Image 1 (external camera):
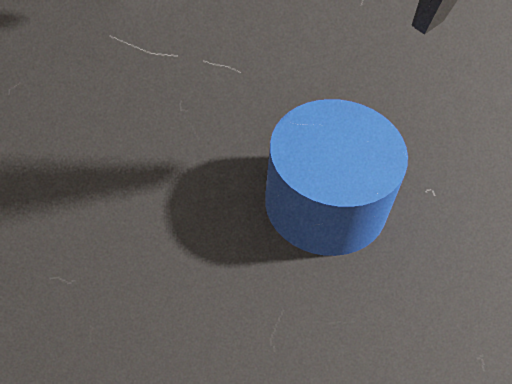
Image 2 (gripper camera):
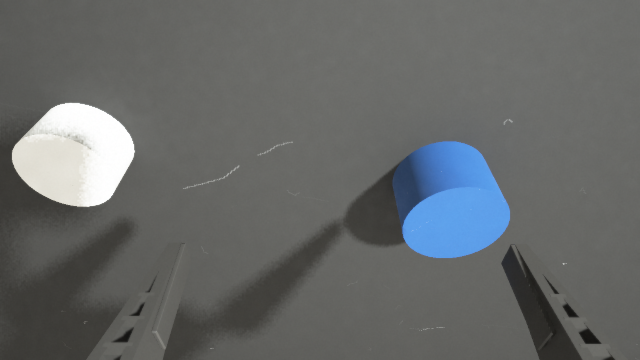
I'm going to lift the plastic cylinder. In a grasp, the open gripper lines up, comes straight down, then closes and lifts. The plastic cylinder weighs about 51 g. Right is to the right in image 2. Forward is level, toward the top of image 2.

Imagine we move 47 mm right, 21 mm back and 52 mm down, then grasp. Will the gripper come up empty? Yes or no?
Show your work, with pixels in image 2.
Open fingertips: (329, 189) and (552, 191)
Their height above the table: 19 mm
Way in: clear.
The fingers overlap it by 13 mm from their tips.
Width at the pads: 45 mm
Once gripped, the pads press on it about 15° from head-on.
Weight: about 51 g
Center of mass: (446, 200), 10 mm horizontally from the middle of where it's gripped
The pads can hold that.
Answer: No
